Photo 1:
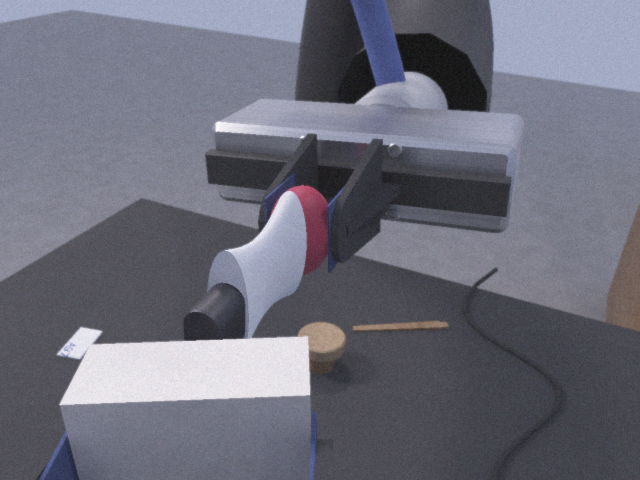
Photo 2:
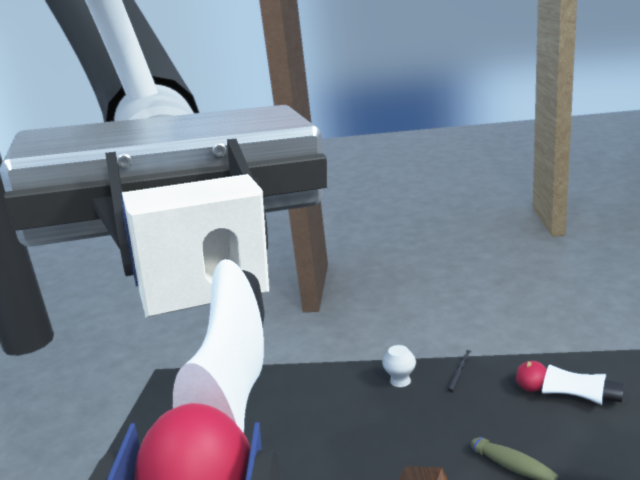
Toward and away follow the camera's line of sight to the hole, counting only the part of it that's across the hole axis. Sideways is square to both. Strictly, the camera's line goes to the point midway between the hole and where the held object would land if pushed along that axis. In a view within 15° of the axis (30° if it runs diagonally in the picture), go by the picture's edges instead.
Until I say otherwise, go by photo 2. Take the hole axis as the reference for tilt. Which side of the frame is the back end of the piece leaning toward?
Left
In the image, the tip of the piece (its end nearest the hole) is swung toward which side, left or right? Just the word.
right
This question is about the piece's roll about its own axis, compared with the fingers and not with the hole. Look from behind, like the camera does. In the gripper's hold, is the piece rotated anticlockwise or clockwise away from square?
It's rotated anticlockwise by 5 degrees.
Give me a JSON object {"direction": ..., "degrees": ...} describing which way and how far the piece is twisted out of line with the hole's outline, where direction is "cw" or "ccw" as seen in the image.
{"direction": "ccw", "degrees": 5}
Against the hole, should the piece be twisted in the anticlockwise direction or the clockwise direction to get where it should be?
clockwise
